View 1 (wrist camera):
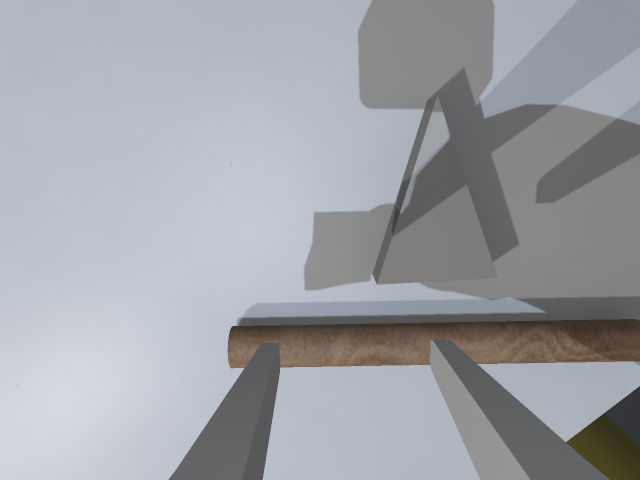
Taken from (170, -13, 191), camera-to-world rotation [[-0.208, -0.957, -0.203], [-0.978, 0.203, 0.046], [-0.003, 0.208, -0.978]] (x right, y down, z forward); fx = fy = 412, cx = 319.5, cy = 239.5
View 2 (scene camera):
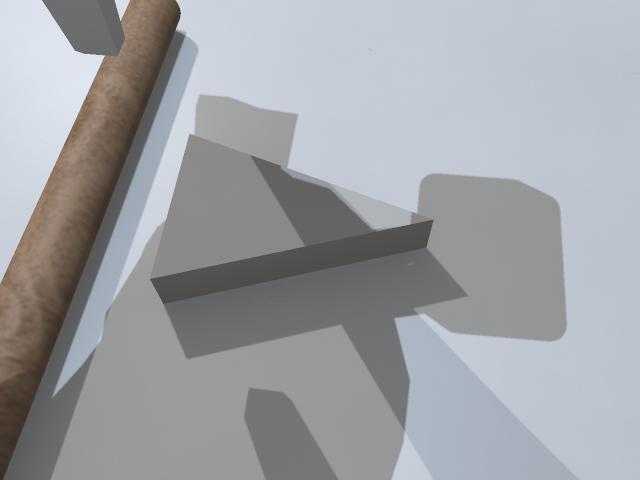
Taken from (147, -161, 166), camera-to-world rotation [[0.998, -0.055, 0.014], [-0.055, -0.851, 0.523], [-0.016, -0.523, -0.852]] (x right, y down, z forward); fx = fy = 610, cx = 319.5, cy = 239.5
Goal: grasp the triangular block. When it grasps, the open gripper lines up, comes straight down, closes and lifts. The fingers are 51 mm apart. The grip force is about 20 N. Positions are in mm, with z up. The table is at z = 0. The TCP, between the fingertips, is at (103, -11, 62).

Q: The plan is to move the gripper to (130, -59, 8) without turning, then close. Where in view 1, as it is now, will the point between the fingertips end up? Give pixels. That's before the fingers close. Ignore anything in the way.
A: (438, 222)

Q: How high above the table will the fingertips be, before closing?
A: 8 mm

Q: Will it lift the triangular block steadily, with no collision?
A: Yes.

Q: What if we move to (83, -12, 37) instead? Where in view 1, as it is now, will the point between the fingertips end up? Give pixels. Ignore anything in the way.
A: (363, 367)

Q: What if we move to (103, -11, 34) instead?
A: (349, 320)
